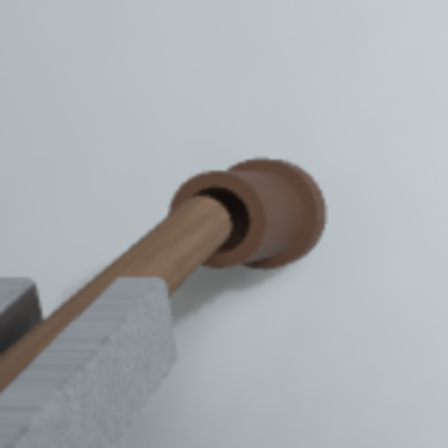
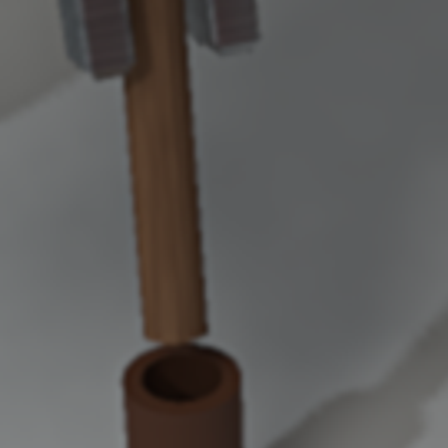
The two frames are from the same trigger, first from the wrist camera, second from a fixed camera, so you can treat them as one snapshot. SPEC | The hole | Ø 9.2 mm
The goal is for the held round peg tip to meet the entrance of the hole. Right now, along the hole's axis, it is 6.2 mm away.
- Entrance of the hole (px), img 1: (216, 219)
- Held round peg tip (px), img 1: (204, 222)
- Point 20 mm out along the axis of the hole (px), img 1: (161, 227)
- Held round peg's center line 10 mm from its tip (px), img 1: (173, 250)
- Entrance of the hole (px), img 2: (181, 377)
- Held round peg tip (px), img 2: (176, 333)
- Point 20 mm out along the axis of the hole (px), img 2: (173, 227)
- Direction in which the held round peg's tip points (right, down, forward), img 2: [0.07, 0.94, 0.35]
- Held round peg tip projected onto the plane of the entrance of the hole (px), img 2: (178, 378)
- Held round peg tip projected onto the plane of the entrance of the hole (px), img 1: (219, 220)
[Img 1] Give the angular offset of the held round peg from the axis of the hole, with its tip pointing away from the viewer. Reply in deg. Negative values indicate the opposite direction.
-6
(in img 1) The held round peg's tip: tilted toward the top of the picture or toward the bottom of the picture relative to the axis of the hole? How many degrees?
17° up
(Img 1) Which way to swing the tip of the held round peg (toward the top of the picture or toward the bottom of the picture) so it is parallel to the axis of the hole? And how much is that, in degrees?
17° down
